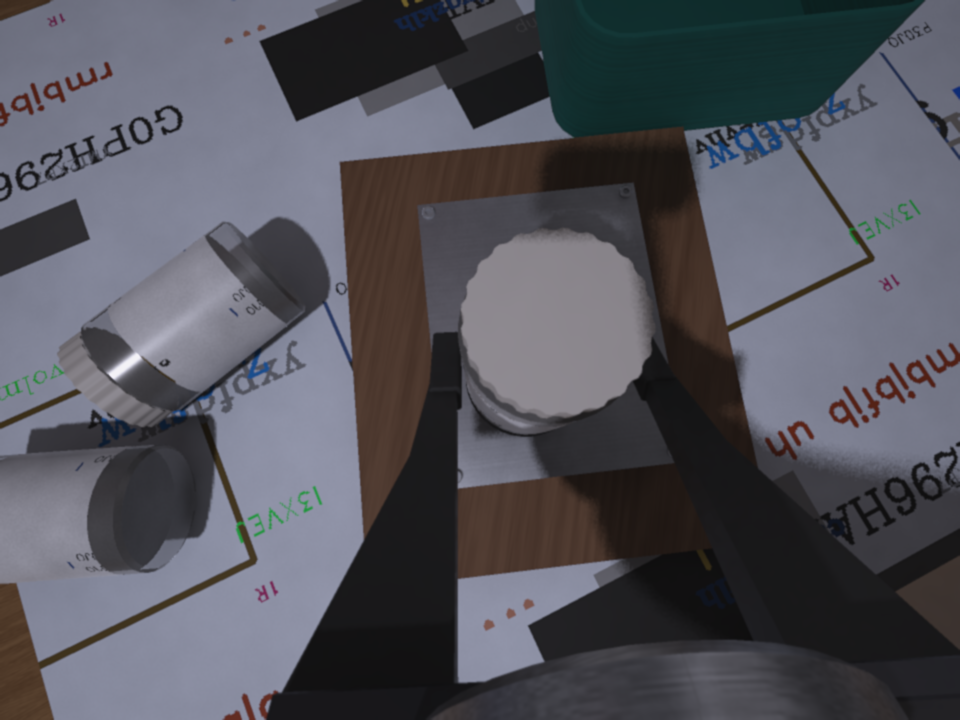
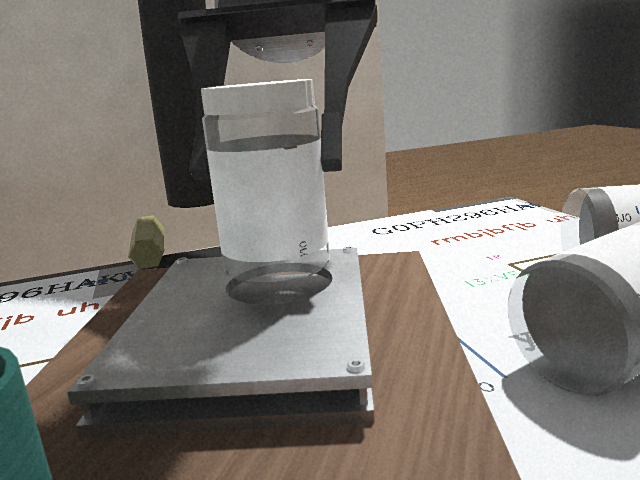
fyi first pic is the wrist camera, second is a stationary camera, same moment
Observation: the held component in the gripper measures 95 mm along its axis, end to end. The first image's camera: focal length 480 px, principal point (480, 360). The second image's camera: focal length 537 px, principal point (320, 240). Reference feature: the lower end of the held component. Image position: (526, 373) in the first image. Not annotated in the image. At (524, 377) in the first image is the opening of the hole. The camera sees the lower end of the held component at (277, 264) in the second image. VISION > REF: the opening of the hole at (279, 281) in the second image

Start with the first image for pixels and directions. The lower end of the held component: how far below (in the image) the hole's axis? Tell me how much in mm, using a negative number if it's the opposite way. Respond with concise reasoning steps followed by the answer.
Lower end at (526, 373), hole at (524, 377)
Gap along the axis ≈ 10.0 mm
Pushed straight in, it lands at (524, 376)
Its miss has a component of 0.5 px up in the image
Scale that way ≈ 1.99 px/mm
Offset = 0.5 / 1.99 = 0.3 mm
=> -0.3
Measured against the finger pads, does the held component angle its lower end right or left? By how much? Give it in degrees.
0°
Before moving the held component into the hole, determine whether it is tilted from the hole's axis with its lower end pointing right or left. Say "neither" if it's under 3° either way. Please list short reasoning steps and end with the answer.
Lower end at (526, 373)
50 mm back along its center line: (538, 351)
If it were straight, that would be at (539, 351)
The difference has a component of 0.2 px left
At about 2.68 px/mm, that's 0.2 / 2.68 = 0.1 mm
Its top leans asin(0.1 / 50) = 0° that way
=> neither
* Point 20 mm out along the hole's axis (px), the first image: (528, 370)
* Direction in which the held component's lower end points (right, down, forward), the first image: [0.00, 0.19, 0.98]
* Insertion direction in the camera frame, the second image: [0.08, 0.95, 0.30]
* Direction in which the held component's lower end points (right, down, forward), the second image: [0.08, 0.95, 0.30]
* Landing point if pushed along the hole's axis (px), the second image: (279, 281)
